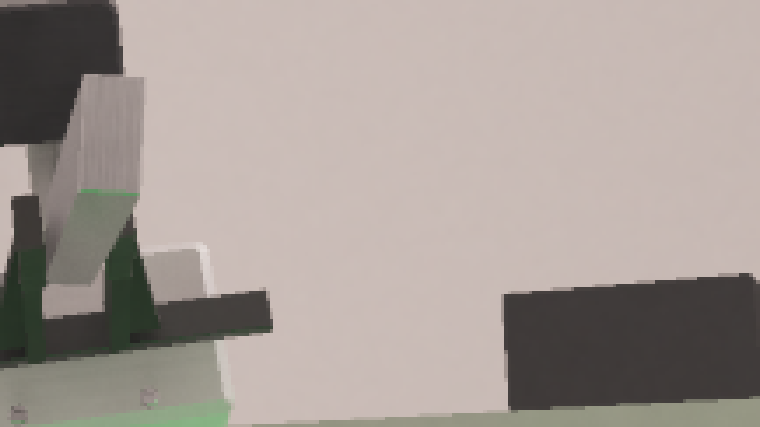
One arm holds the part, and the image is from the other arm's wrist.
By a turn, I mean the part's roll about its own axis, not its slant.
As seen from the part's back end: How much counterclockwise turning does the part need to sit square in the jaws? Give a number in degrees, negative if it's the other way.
-11
